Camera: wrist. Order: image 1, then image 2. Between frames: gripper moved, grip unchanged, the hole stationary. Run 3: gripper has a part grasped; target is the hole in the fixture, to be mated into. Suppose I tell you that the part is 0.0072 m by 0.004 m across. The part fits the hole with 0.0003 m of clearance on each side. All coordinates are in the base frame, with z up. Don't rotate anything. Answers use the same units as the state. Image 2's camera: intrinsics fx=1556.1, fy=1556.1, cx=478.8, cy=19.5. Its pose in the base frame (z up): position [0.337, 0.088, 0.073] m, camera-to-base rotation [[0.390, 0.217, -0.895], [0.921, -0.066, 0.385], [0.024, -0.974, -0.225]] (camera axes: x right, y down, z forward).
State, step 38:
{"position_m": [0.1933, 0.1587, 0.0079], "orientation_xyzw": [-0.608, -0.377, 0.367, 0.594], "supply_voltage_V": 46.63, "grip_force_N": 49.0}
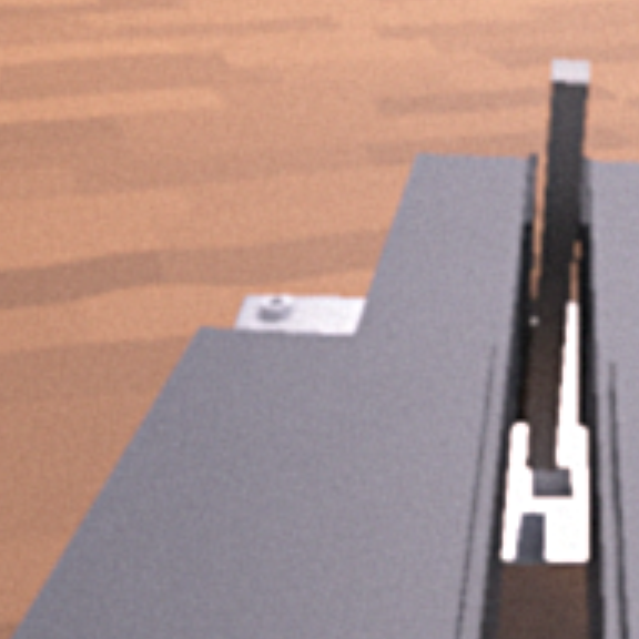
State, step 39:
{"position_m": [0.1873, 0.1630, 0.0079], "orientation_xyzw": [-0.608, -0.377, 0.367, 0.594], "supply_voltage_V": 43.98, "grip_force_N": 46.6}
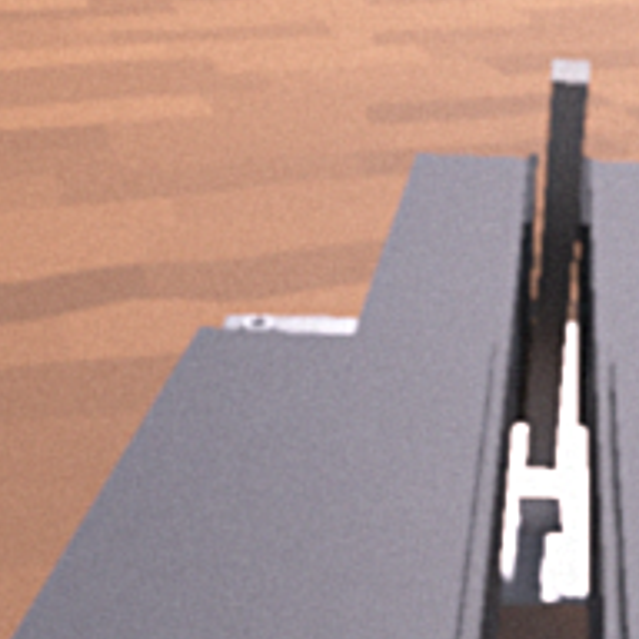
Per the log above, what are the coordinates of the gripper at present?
[0.1873, 0.1630, 0.0079]

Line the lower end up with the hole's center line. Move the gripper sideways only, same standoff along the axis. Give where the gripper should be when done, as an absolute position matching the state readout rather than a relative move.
[0.1911, 0.1613, 0.0079]

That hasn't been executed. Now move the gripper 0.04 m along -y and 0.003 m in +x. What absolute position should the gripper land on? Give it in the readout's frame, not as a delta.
[0.1903, 0.1230, 0.0079]
